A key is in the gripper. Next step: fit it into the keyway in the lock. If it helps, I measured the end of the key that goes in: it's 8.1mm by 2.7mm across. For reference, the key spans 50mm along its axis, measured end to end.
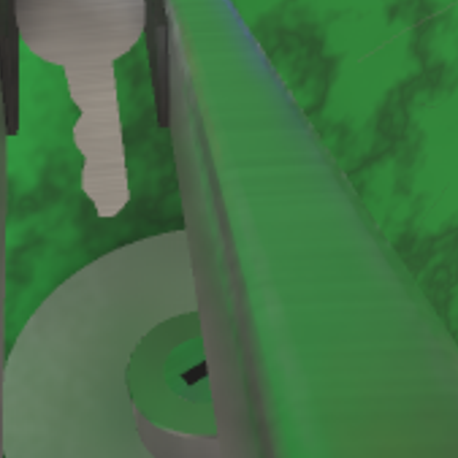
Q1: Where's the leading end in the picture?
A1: (106, 211)

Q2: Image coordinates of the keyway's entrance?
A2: (204, 368)

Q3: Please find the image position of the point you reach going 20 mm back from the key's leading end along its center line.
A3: (93, 110)

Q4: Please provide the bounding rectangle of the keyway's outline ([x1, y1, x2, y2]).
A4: [179, 351, 229, 386]

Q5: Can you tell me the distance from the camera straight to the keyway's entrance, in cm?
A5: 20.5 cm

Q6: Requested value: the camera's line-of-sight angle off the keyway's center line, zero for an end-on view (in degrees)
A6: 42

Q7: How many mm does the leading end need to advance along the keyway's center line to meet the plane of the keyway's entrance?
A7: 29.2 mm

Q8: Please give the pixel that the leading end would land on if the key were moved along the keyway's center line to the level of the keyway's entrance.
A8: (136, 336)

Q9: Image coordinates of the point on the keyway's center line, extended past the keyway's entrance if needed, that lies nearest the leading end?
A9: (177, 239)

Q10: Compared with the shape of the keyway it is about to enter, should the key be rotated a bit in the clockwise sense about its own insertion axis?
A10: No

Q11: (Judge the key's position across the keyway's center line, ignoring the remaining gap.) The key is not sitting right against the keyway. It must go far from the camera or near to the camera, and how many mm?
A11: Near to the camera, by 10.0 mm.

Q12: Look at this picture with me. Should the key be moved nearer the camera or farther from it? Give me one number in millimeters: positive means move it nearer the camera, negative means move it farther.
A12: +10.0 mm

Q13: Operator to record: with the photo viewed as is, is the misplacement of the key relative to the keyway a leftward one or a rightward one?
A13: Leftward

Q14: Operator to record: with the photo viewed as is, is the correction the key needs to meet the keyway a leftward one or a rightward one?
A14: Rightward

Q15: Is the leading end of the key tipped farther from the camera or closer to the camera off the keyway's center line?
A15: Closer

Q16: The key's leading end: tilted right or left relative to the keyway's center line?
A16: Left

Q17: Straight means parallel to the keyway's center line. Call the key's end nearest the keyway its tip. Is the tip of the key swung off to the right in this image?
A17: No.

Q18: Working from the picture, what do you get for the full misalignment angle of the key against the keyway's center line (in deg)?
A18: 6
